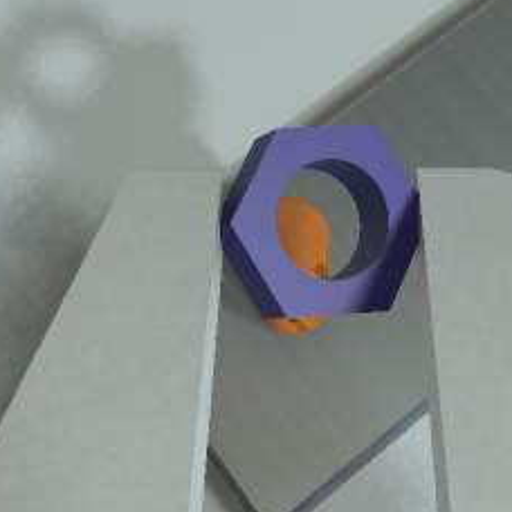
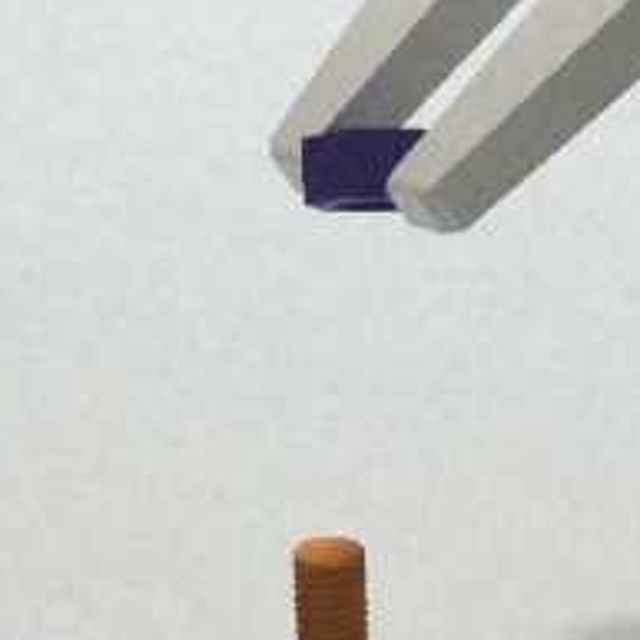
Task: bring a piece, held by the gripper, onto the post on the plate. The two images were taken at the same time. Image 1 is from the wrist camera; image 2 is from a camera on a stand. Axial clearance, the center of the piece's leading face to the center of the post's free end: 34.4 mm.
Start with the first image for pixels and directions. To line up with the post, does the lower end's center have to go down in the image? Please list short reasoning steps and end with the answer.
Lower end at (306, 225), post at (288, 236)
Gap along the axis ≈ 34.4 mm
Pushed straight on, it lands at (310, 334)
Its miss has a component of 98.3 px down in the image
Scale that way ≈ 10.72 px/mm
Offset = 98.3 / 10.72 = 9.2 mm
Answer: No
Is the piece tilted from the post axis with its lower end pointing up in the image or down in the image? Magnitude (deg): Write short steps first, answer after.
Lower end at (306, 225)
10 mm back along its center line: (346, 215)
If it were straight, that would be at (305, 183)
The difference has a component of 29.6 px down in the image
At about 14.32 px/mm, that's 29.6 / 14.32 = 2.1 mm
Its upper end leans asin(2.1 / 10) = 12° that way, so its lower end points up in the image
Answer: Up, 12 deg
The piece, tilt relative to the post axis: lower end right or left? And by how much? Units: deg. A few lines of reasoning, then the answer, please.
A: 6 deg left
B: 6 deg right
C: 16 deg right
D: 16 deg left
Lower end at (306, 225)
10 mm back along its center line: (346, 215)
If it were straight, that would be at (305, 183)
The difference has a component of 41.2 px right
At about 14.56 px/mm, that's 41.2 / 14.56 = 2.8 mm
Its upper end leans asin(2.8 / 10) = 16° that way, so its lower end points left
Answer: D
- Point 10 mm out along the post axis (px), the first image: (286, 204)
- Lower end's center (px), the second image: (375, 205)
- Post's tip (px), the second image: (328, 549)
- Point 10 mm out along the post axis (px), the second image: (324, 458)
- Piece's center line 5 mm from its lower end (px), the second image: (373, 155)
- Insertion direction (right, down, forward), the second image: [0.03, 0.90, 0.43]
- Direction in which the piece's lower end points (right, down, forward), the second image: [0.04, 1.00, 0.09]
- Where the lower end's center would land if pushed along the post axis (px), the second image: (385, 522)
